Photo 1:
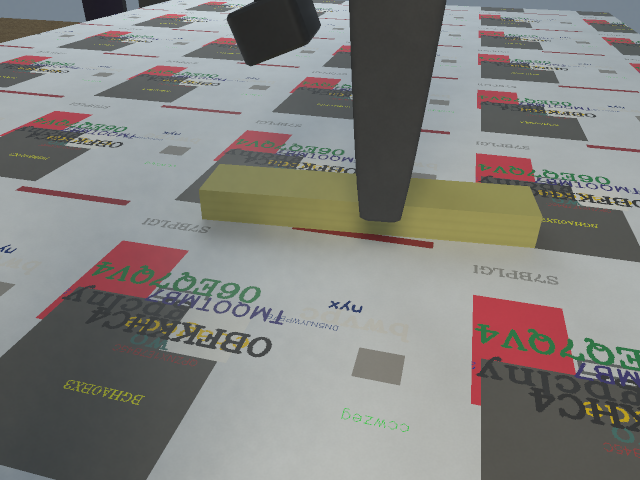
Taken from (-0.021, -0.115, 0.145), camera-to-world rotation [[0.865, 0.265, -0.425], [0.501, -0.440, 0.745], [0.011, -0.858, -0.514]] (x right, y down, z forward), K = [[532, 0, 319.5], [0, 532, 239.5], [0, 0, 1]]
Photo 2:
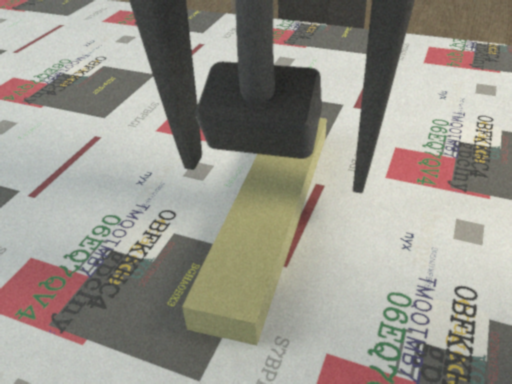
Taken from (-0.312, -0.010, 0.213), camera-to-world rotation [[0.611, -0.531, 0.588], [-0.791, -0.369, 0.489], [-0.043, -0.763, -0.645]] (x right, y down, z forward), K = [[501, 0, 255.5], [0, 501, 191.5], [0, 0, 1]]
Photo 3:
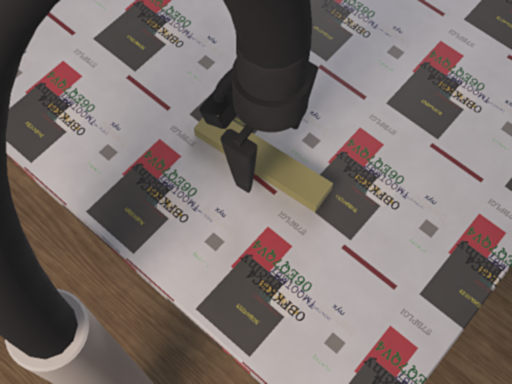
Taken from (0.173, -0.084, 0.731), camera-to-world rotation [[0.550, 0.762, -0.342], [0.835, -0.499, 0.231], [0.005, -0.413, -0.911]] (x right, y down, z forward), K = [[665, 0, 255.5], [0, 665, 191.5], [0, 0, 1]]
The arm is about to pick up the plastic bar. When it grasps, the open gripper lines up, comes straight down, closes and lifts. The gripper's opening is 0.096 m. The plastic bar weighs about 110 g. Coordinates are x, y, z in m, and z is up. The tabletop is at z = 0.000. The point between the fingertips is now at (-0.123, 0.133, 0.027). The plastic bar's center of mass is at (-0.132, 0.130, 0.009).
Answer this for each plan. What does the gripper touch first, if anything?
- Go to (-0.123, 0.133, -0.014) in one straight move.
The table
